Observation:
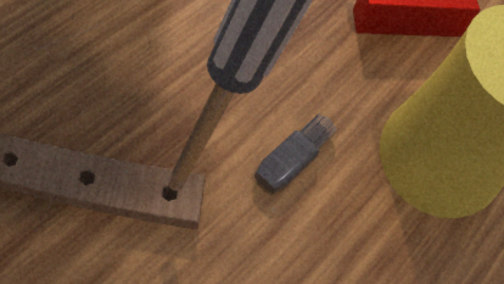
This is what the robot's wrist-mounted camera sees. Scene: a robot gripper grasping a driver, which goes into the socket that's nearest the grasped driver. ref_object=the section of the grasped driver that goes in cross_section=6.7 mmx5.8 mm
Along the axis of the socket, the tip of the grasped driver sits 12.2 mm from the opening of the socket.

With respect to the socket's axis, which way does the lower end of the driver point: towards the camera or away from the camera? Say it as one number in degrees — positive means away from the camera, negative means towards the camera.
-5

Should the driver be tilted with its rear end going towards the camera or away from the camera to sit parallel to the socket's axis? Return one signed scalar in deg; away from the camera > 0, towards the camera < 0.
-5

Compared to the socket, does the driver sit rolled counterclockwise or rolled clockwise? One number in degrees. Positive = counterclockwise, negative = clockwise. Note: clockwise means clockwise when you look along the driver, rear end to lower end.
0
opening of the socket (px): (169, 193)
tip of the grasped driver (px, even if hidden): (175, 184)
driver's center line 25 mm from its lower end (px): (189, 156)
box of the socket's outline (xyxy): [161, 185, 177, 200]
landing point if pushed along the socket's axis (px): (175, 194)
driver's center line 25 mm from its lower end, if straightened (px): (173, 160)
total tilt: 15°
